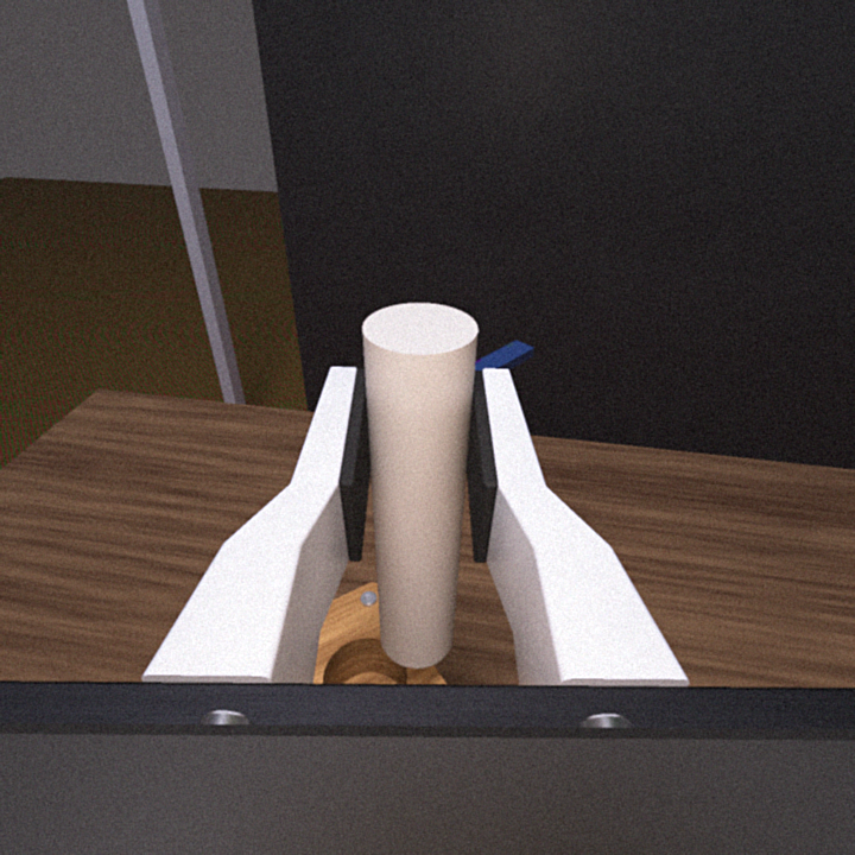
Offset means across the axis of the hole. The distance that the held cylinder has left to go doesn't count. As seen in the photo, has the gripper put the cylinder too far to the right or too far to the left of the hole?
It has put it too far to the right.
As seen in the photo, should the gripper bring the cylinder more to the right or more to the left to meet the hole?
It should bring it more to the left.
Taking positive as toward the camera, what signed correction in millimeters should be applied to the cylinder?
+2.9 mm
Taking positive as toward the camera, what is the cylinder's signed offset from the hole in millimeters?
-2.9 mm
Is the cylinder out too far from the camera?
Yes
